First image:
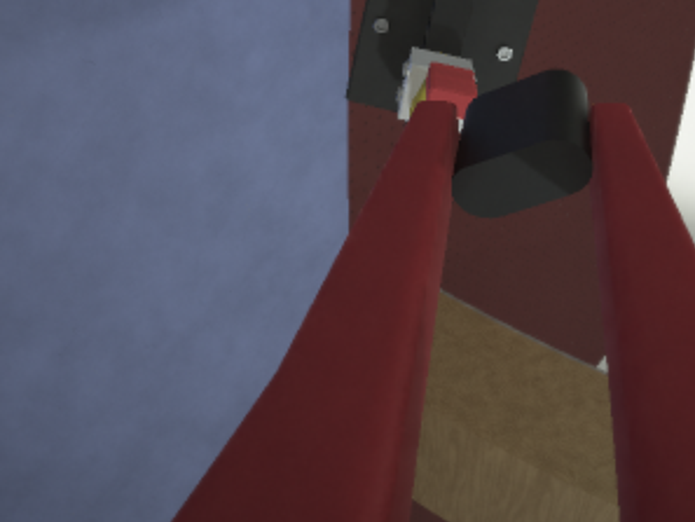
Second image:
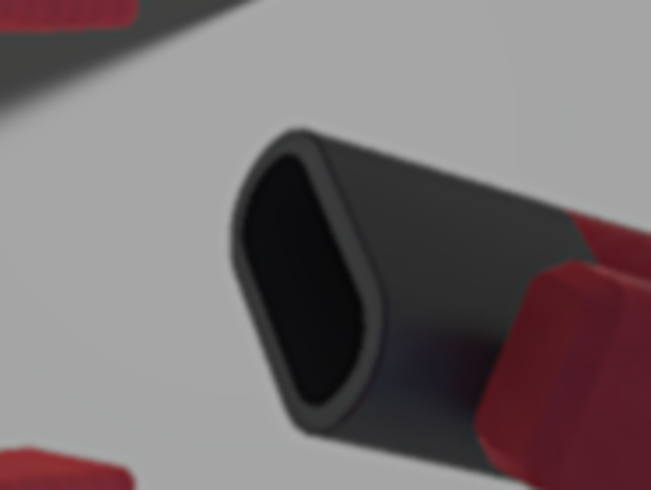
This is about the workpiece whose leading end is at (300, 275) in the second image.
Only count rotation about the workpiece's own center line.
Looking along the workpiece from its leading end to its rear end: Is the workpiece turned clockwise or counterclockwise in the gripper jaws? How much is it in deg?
clockwise, 26°
